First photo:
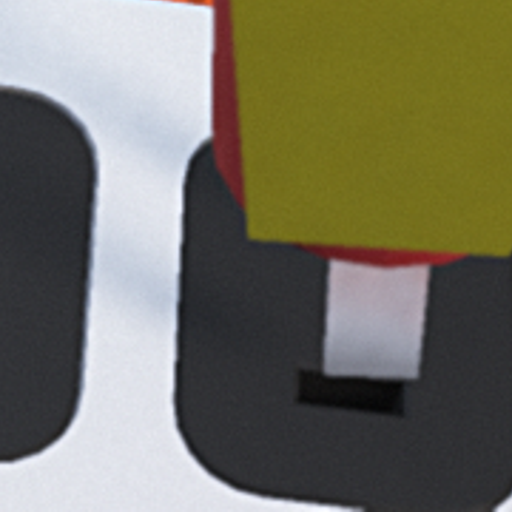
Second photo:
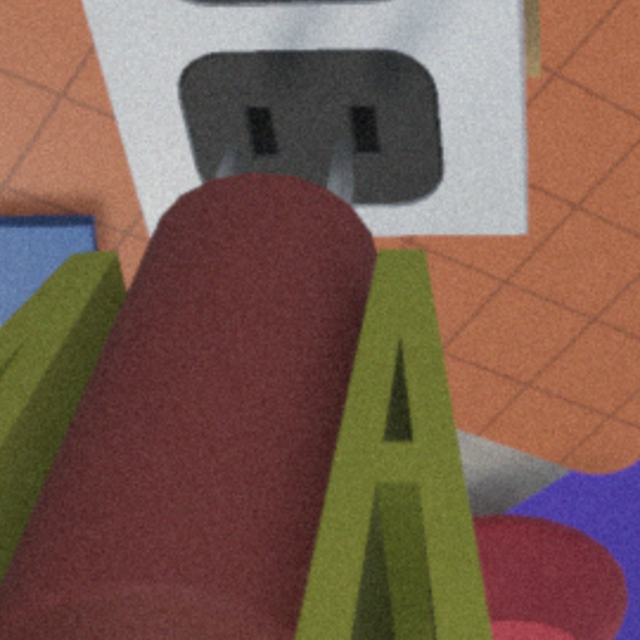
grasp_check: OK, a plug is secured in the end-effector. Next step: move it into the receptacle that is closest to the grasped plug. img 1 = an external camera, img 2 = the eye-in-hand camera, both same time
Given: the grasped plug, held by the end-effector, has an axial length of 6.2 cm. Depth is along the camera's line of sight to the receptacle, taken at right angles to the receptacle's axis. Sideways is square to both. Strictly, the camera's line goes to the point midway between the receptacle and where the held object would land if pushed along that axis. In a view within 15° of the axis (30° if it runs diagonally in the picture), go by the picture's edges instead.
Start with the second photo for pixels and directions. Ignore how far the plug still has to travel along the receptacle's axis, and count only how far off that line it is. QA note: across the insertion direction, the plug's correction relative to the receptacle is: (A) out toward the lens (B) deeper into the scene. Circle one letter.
A

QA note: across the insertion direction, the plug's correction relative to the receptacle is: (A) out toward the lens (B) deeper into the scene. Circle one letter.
A

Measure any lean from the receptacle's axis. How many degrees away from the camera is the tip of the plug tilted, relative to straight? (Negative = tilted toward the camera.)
10°

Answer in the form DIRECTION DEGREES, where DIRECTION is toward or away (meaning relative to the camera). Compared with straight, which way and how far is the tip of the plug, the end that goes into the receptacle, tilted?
away 10
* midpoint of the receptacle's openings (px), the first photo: [352, 311]
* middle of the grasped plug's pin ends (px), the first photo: [369, 293]
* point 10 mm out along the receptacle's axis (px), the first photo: [382, 233]
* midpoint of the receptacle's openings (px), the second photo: [313, 132]
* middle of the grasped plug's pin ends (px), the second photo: [292, 162]
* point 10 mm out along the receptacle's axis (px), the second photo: [298, 191]
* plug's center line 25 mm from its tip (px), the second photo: [253, 310]
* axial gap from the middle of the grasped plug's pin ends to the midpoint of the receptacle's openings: 5.1 mm
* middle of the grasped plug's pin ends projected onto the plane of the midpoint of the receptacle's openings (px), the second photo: [299, 133]
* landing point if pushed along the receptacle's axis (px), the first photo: [354, 331]

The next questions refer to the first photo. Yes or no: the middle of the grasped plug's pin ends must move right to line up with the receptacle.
no

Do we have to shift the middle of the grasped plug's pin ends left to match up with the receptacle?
yes
